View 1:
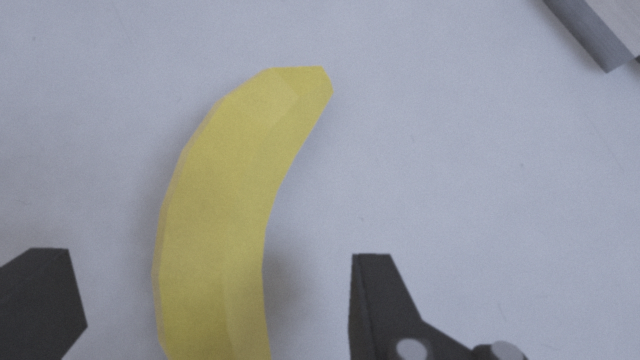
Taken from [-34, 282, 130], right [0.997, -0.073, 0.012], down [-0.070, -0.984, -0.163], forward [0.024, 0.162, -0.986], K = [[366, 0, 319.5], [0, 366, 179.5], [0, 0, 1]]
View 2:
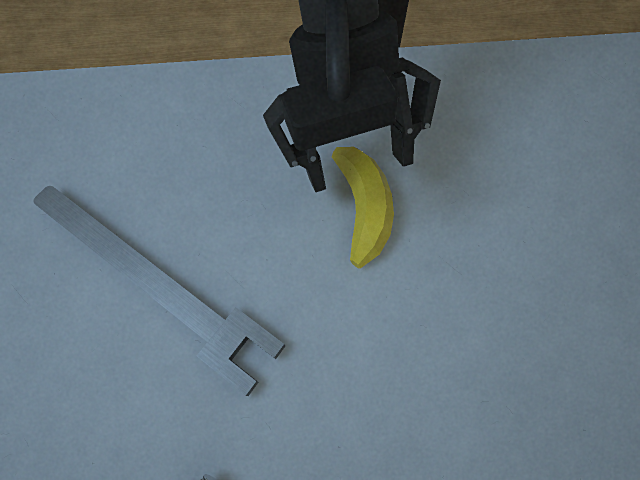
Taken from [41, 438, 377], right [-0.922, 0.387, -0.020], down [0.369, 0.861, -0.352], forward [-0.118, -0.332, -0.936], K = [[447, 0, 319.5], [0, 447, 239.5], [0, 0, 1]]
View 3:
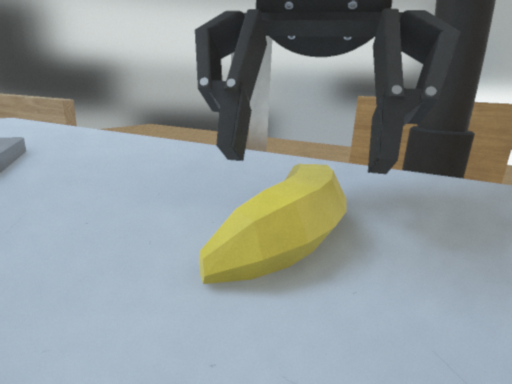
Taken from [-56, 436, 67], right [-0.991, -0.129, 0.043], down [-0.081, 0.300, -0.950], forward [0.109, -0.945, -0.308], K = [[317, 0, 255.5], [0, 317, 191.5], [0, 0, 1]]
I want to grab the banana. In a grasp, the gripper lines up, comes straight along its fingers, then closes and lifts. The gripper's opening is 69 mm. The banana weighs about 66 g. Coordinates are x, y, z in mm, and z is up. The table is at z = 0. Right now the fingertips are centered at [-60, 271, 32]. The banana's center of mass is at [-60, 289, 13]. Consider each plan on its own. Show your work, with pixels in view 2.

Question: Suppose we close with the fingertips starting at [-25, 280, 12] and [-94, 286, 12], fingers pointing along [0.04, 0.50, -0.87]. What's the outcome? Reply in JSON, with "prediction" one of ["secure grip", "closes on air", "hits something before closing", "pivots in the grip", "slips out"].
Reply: Open fingertips: [327, 204] and [399, 183]
Their height above the table: 12 mm
Way in: clear.
The fingers overlap it by 26 mm from their tips.
Width at the pads: 34 mm
Once gripped, the pads press on it about 5° from head-on.
Weight: about 66 g
Center of mass: [366, 198]
The pads can hold that.
Answer: {"prediction": "secure grip"}

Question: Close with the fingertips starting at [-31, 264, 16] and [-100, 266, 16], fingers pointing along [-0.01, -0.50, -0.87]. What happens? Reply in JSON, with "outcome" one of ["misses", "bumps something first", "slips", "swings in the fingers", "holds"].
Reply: Open fingertips: [326, 185] and [396, 160]
Their height above the table: 16 mm
Way in: clear.
The fingers overlap it by 22 mm from their tips.
Width at the pads: 33 mm
Once gripped, the pads press on it head-on.
Weight: about 66 g
Center of mass: [366, 198]
The pads can hold that.
Answer: {"outcome": "holds"}

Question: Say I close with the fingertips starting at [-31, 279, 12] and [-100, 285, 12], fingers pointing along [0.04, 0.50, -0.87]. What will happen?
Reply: Open fingertips: [333, 201] and [404, 180]
Their height above the table: 12 mm
Way in: clear.
The fingers overlap it by 26 mm from their tips.
Width at the pads: 33 mm
Once gripped, the pads press on it head-on.
Weight: about 66 g
Center of mass: [366, 198]
The pads can hold that.
Answer: It's held firmly, and lifts cleanly.

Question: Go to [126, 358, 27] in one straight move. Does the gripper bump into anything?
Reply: Path of the gripper's tip: [360, 171] to [186, 350]
Height above the table: 32 mm to 27 mm
After 21 mm, a finger hits the banana at [377, 169].
Answer: Yes.
